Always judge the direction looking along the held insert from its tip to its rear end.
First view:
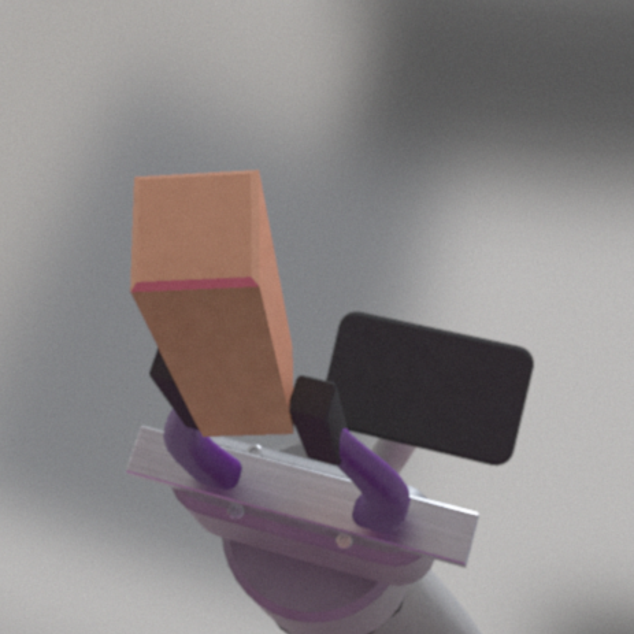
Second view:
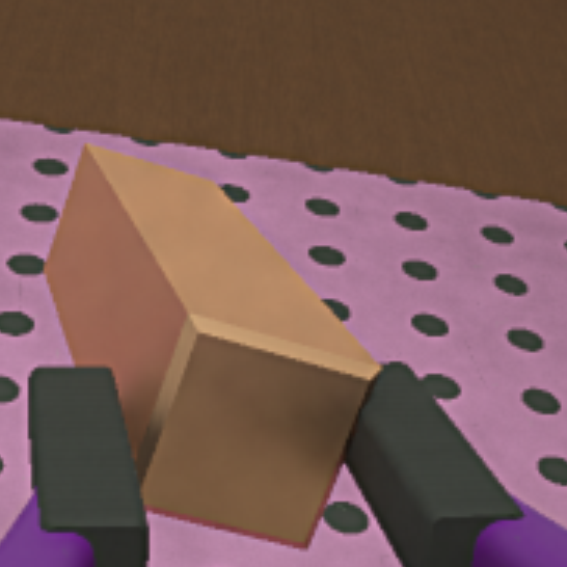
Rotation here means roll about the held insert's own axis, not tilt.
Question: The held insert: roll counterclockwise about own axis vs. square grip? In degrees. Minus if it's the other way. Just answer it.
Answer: 17
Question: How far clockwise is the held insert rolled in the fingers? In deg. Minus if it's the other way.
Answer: -17
